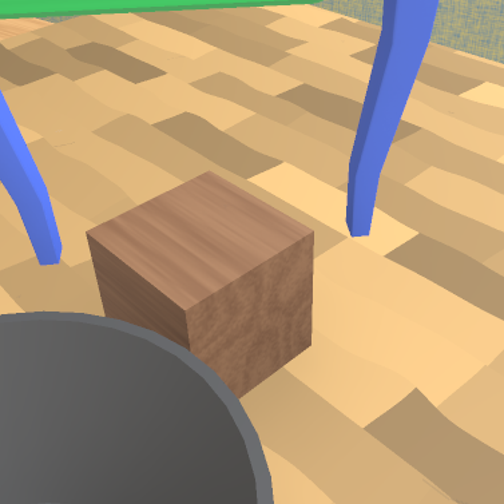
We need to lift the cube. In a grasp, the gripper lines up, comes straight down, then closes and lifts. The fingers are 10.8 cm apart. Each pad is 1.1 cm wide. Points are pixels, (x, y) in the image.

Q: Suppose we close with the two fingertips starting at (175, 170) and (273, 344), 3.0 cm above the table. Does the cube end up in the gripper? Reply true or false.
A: true
